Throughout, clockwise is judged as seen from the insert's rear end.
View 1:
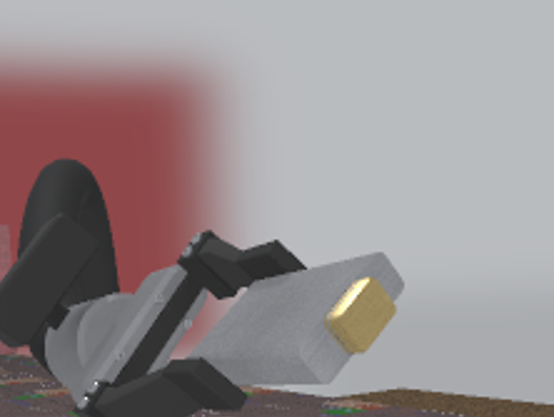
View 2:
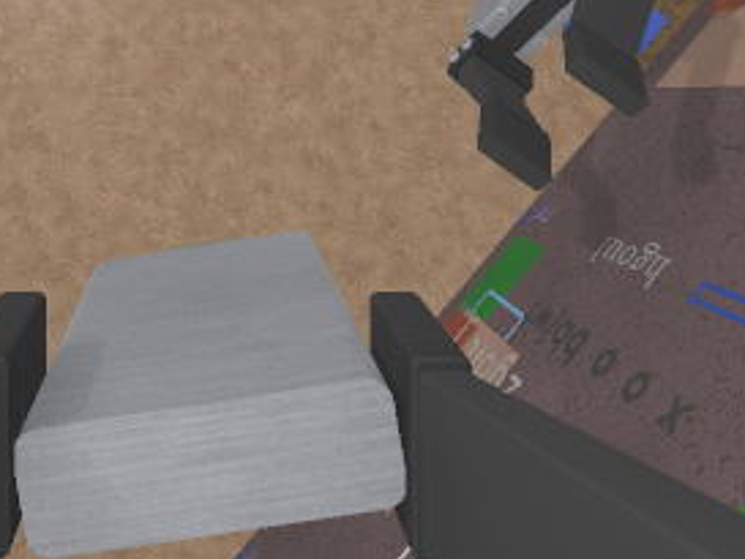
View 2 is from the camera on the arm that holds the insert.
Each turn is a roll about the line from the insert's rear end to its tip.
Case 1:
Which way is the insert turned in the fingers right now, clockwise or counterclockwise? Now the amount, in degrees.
9° counterclockwise
